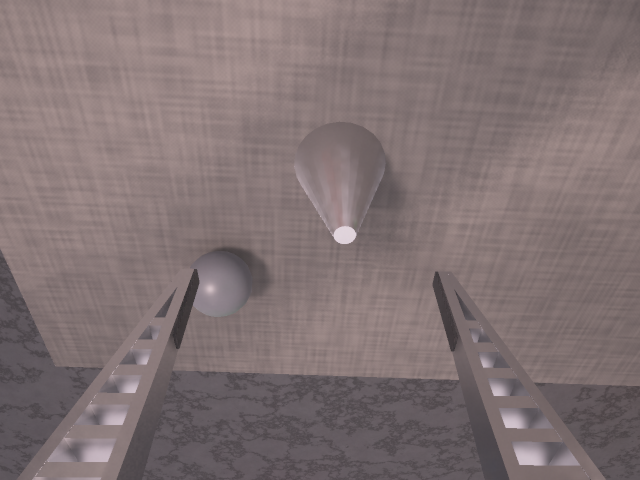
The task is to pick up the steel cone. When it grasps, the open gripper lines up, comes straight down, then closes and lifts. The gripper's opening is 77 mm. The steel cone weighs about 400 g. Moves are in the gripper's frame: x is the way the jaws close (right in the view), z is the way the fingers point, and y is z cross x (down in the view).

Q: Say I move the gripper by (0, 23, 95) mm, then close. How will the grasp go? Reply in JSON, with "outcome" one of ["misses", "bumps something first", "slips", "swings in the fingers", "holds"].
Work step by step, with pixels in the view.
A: Open fingertips: (244, 185) and (391, 187)
Their height above the table: 18 mm
Way in: clear.
The fingers overlap it by 46 mm from their tips.
Width at the pads: 38 mm
Once gripped, the pads press on it about 20° from head-on.
Weight: about 400 g
Center of mass: (341, 183), 3 mm horizontally from the middle of where it's gripped
The pads can hold that.
Answer: {"outcome": "holds"}
